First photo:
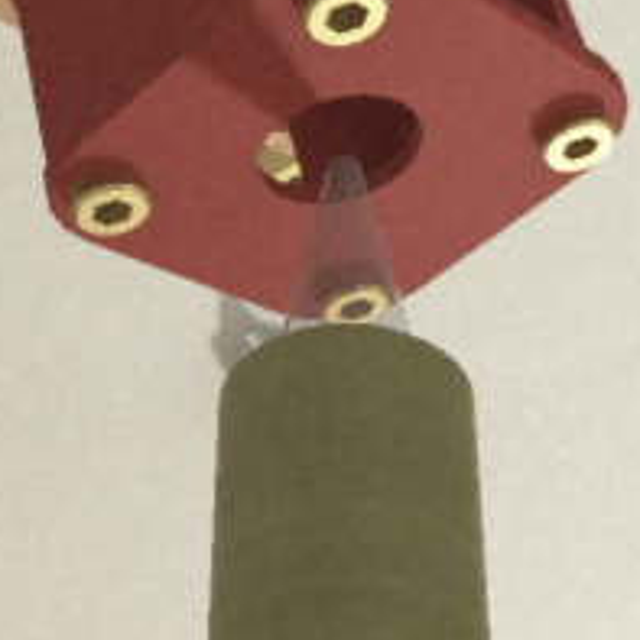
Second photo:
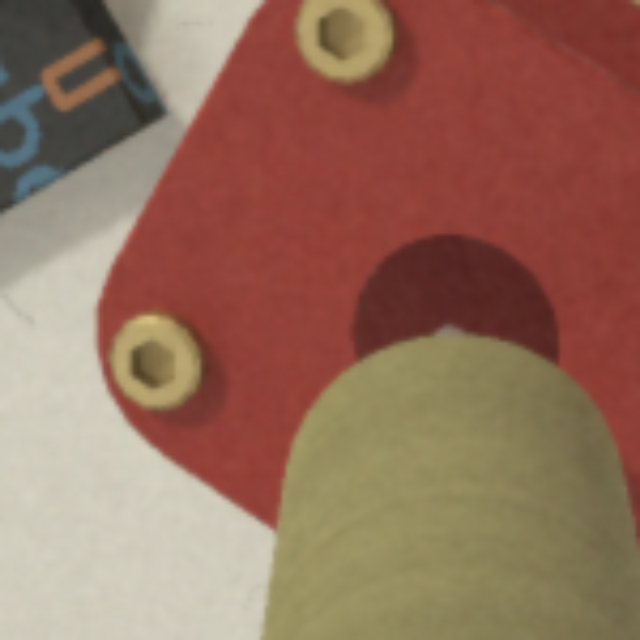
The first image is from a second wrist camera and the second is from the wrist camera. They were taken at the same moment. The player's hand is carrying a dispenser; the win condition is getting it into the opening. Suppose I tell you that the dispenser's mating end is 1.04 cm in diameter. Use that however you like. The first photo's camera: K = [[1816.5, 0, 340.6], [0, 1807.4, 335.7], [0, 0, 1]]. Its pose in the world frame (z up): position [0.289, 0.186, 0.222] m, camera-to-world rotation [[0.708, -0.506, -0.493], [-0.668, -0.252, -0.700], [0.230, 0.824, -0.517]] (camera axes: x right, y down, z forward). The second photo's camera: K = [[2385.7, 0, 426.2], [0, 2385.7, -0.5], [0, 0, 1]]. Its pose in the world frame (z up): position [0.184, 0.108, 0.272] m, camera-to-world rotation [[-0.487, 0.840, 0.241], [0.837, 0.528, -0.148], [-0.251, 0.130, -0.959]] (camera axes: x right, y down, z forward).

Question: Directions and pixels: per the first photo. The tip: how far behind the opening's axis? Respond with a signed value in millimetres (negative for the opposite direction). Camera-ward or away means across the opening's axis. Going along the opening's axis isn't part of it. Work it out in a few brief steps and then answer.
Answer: The first photo: tip at (344, 166), opening at (340, 151)
The second photo: tip at (449, 344), opening at (454, 338)
Let g be the gap along the axis, d the offset away from the first photo's camera, and s the offset to the right in the first photo
s ≈ -0.1 mm
In the first photo it looks 1.1 mm out along the axis: 0.8 g + 0.6 d = 1.1
In the second photo it looks 0.0 mm across the axis (right is positive): -0.92 d - 0.39 s = 0.0
Solving: g = 1.3 mm, d = 0.0 mm
Answer: 0.0
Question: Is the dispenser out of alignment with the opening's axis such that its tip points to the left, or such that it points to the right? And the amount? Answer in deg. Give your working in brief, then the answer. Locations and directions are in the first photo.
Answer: Tip at (344, 166)
30 mm back along its center line: (347, 518)
If it were straight, that would be at (455, 538)
The difference has a component of 96.1 px to the left
At about 16.33 px/mm, that's 96.1 / 16.33 = 5.9 mm
Its tail end leans asin(5.9 / 30) = 11° that way, so its tip points to the right
Answer: 11° right
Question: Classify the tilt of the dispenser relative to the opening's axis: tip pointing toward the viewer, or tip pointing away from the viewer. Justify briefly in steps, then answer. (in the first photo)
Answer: If it were straight, the dispenser would be seen about 54° from end-on
It's seen about 45° from end-on
Its tail end leans 54 - 45 = 9° toward the viewer, so its tip points away from the viewer
Answer: away
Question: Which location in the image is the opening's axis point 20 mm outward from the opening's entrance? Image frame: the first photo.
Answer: (411, 385)
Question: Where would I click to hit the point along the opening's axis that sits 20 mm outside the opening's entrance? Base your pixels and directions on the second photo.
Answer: (356, 448)
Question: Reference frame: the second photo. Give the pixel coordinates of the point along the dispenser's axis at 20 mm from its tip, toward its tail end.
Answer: (453, 484)
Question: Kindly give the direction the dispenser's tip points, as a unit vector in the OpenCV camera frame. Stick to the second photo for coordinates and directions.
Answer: [0.00, -0.20, 0.98]
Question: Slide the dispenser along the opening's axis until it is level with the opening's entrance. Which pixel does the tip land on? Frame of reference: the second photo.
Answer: (455, 337)
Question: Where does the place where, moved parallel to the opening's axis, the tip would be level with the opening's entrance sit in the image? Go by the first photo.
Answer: (339, 151)
